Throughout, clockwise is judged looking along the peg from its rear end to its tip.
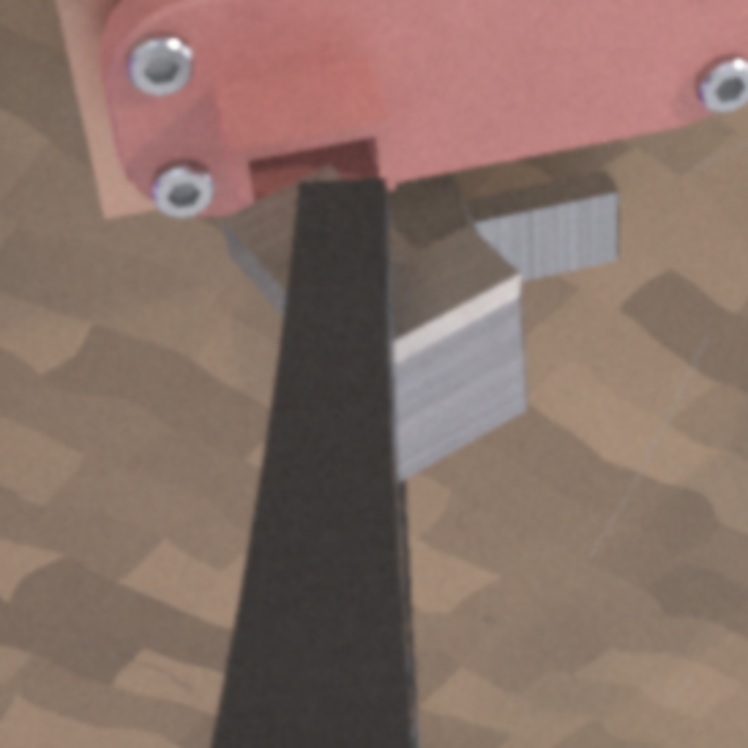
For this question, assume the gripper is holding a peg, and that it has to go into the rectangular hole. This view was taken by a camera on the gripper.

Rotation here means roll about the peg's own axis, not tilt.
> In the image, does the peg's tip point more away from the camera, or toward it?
Away
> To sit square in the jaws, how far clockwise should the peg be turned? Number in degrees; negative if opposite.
3
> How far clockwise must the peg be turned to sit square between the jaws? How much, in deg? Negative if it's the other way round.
3
